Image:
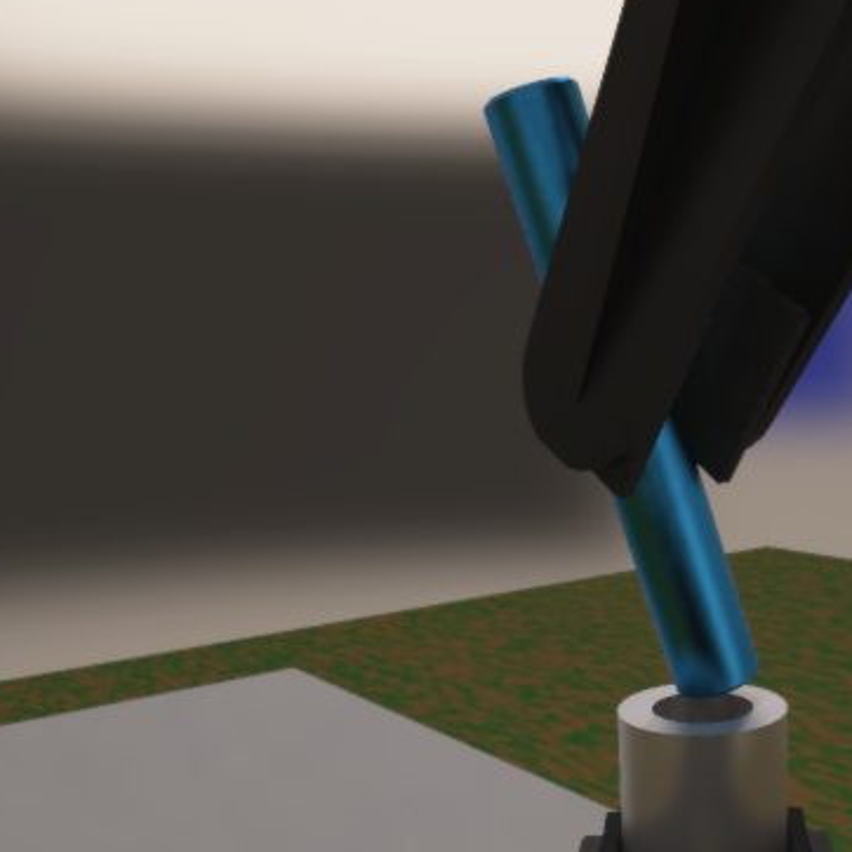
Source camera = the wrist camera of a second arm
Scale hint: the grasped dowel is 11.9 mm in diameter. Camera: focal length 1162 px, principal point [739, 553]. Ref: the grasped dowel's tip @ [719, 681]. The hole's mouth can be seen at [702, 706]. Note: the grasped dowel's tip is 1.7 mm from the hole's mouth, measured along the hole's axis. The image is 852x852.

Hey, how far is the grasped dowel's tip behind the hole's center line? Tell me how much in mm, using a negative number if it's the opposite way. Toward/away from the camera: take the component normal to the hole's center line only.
+6.0
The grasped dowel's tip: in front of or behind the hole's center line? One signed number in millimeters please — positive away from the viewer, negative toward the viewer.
+6.0
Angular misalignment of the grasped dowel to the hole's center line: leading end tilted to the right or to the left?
right
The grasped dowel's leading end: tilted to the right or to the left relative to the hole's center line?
right
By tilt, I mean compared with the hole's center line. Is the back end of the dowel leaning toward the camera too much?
Yes
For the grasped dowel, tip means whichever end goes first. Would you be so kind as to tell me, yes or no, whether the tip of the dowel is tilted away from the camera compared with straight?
Yes
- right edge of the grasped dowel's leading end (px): [756, 670]
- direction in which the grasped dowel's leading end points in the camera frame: [0.29, 0.93, 0.25]
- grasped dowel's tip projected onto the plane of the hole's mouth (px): [719, 692]
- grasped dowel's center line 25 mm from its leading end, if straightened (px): [716, 499]
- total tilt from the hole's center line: 17°
